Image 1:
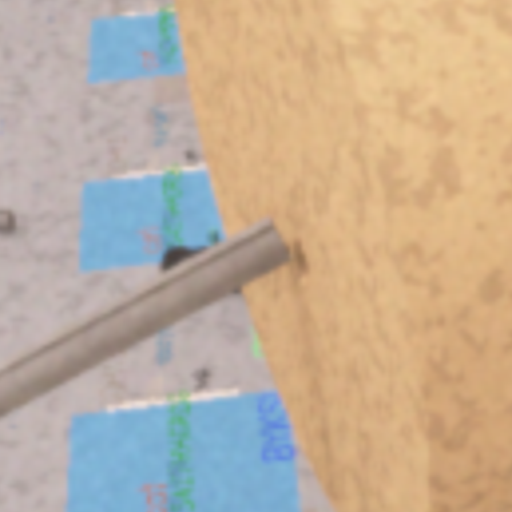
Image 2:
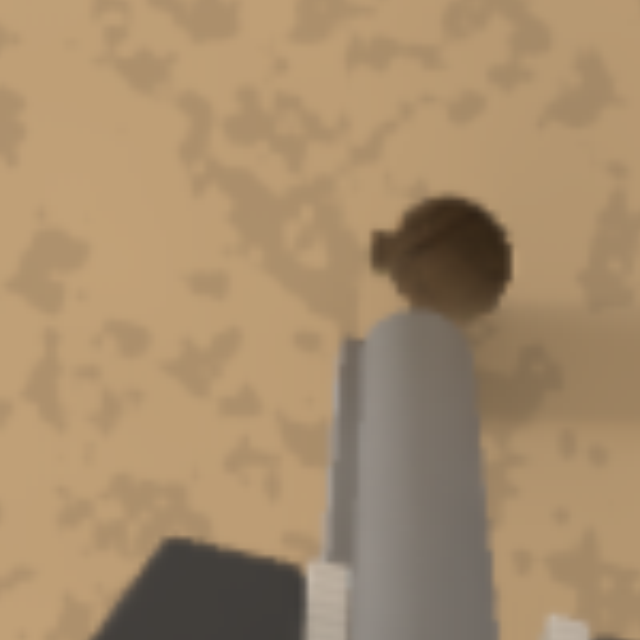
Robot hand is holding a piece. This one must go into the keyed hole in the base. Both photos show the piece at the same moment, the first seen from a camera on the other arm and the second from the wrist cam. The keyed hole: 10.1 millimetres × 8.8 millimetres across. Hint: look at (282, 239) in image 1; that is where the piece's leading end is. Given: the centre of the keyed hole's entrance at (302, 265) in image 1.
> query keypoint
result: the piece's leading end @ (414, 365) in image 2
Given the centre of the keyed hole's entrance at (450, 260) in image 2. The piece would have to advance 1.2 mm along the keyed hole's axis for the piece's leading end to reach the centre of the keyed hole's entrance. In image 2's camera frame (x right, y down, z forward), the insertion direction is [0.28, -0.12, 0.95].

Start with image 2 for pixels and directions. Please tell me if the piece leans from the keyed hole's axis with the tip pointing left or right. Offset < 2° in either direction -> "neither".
Left

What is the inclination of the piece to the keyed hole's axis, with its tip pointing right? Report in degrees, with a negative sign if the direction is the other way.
-16.1

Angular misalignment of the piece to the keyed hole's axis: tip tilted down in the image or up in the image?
Up

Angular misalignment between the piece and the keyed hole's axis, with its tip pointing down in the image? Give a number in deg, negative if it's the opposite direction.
-2.9

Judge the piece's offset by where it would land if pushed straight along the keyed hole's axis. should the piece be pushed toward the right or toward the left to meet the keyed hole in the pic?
toward the right

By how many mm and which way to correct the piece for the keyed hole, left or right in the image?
2 mm right

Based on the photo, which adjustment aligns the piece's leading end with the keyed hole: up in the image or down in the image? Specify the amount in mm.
7 mm up

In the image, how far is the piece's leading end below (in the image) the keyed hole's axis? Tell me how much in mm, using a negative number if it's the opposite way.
7

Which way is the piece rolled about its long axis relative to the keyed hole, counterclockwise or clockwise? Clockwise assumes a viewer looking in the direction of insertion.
Clockwise

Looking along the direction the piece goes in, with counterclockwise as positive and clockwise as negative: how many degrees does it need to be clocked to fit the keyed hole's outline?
10.1°
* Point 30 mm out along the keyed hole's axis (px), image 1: (143, 306)
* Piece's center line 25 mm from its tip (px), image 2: (417, 468)
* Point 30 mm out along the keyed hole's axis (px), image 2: (319, 341)
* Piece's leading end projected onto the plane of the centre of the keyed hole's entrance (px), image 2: (419, 362)
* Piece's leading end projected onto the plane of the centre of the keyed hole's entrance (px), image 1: (288, 238)

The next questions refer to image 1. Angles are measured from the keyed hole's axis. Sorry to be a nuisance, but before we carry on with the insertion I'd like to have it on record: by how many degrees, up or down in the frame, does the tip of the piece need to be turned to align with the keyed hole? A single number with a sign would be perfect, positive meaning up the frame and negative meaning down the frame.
-13.1°

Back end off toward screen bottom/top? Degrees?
Toward screen bottom, 13.1°
